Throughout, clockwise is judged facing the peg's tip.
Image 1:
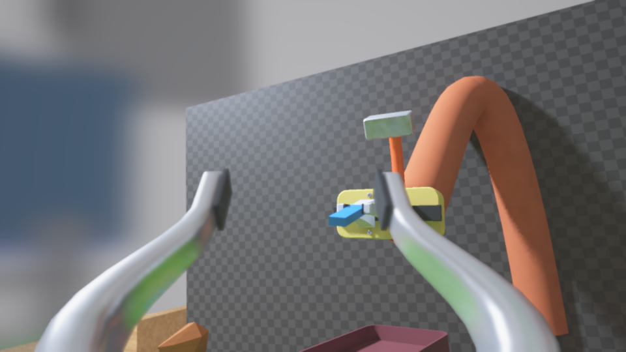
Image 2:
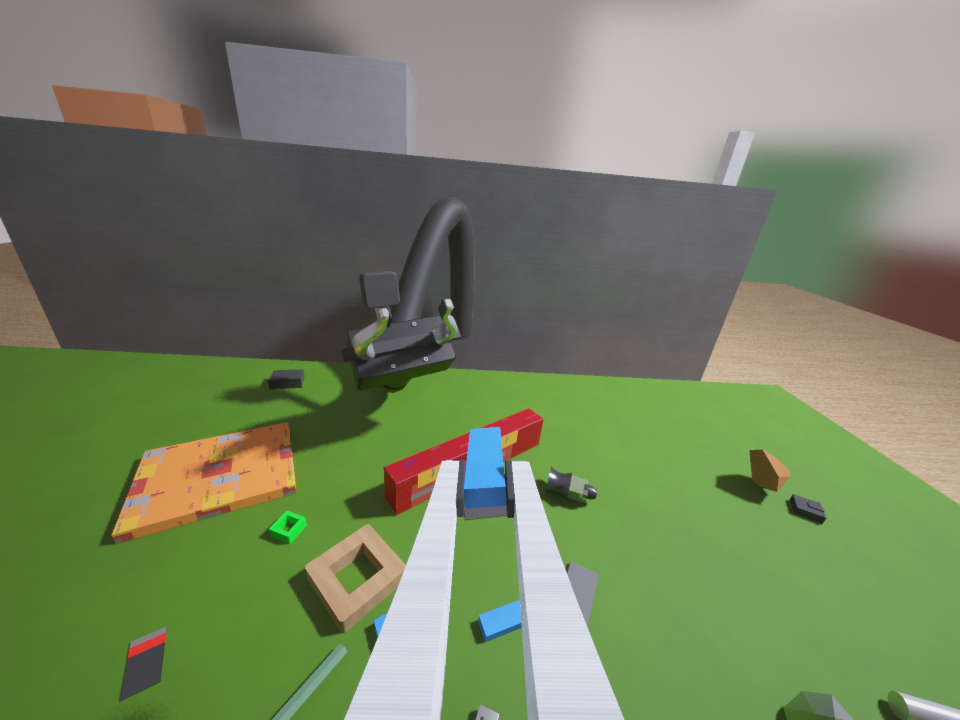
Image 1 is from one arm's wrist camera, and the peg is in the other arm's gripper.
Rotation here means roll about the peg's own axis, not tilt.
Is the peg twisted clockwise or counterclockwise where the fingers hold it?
Clockwise
